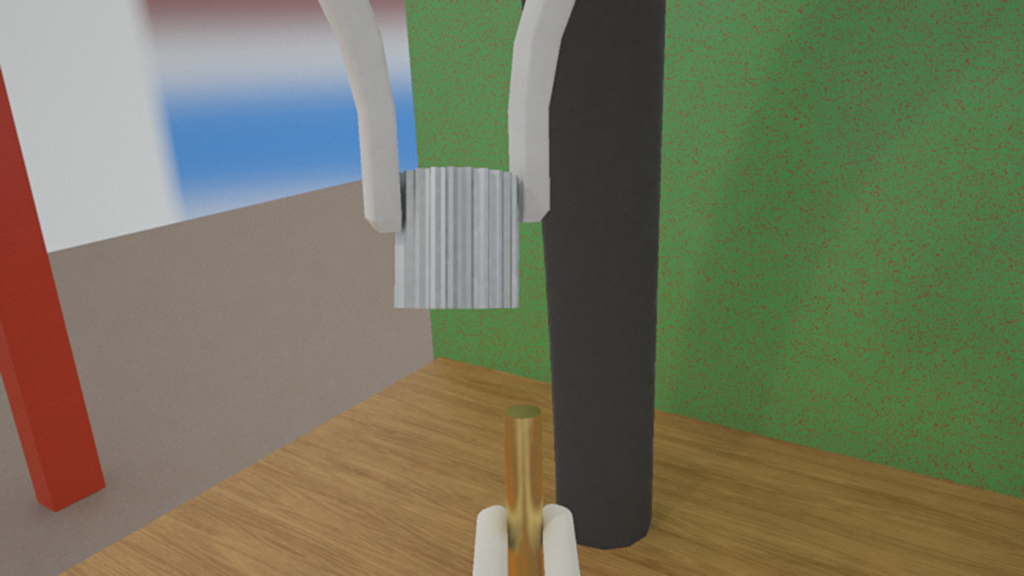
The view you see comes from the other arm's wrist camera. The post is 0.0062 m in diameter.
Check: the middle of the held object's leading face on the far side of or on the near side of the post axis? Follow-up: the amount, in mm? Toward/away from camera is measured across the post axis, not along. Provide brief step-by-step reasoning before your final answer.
Leading end at [457, 307], post at [522, 411]
Gap along the axis ≈ 16.5 mm
Pushed straight on, it lands at [461, 403]
Its miss has a component of 10.5 px to the far side
Scale that way ≈ 2.28 px/mm
Offset = 10.5 / 2.28 = 4.6 mm
Final answer: 4.6 mm to the far side
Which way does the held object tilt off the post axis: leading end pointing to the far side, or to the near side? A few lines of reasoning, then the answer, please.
If it were straight, the held object would be seen about 76° from end-on
It's seen about 89° from end-on
Its rear end leans 89 - 76 = 13° to the far side, so its leading end points to the near side
Final answer: Near side
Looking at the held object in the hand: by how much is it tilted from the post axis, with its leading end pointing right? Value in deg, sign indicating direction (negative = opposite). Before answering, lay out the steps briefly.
Leading end at [457, 307]
20 mm back along its center line: [457, 184]
If it were straight, that would be at [451, 183]
The difference has a component of 4.0 px right
At about 6.26 px/mm, that's 4.0 / 6.26 = 0.6 mm
Its rear end leans asin(0.6 / 20) = 2° that way, so its leading end points left
Final answer: -2
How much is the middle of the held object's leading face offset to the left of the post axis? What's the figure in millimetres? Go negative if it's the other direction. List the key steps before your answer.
Leading end at [457, 307], post at [522, 411]
Gap along the axis ≈ 16.5 mm
Pushed straight on, it lands at [461, 403]
Its miss has a component of 61.1 px left
Scale that way ≈ 6.07 px/mm
Offset = 61.1 / 6.07 = 10.1 mm
Final answer: 10.1
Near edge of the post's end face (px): [523, 418]
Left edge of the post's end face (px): [503, 412]
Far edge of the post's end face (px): [521, 404]
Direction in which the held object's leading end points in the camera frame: [0.00, 1.00, -0.01]
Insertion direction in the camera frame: [0.02, 0.98, 0.22]
